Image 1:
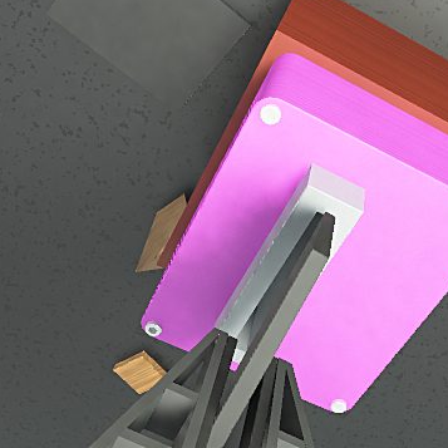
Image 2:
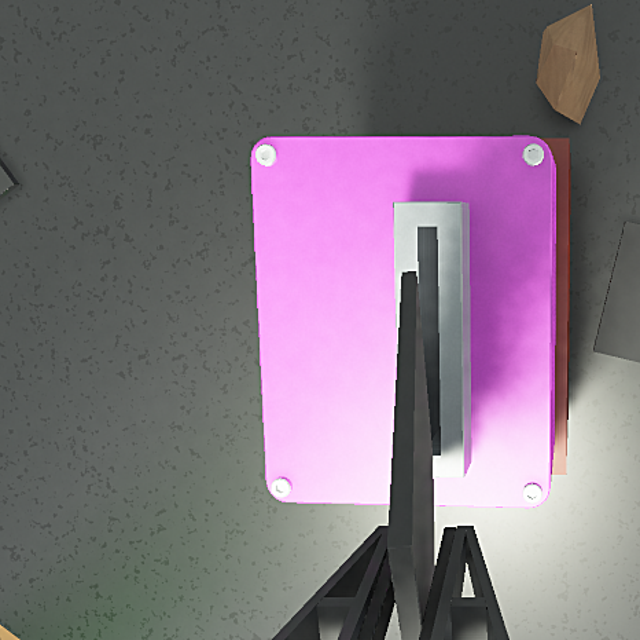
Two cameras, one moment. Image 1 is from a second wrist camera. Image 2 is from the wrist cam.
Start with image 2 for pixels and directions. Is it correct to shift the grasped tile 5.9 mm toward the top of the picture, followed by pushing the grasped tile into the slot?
Not yet. Swing the grasped tile's back end 11° to the left and 26° toward the top of the picture, pivoting on its leading end. Then make that move, and guide it straight in.
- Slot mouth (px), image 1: [278, 286]
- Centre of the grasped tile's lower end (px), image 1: [279, 304]
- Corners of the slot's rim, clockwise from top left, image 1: [317, 211], [333, 219], [245, 352], [230, 345]
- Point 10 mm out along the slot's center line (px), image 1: [274, 308]
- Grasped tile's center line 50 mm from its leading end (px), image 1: [255, 358]
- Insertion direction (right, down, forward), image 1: [0.04, -0.46, 0.88]
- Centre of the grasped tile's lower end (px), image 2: [419, 375]
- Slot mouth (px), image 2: [429, 343]
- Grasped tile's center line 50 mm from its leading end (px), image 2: [417, 532]
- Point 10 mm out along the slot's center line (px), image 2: [421, 349]
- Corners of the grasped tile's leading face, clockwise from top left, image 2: [401, 271], [416, 270], [433, 460], [420, 461]
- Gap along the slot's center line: 14.4 mm
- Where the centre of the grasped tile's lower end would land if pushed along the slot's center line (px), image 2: [430, 363]
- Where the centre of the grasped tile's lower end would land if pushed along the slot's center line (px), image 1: [286, 274]
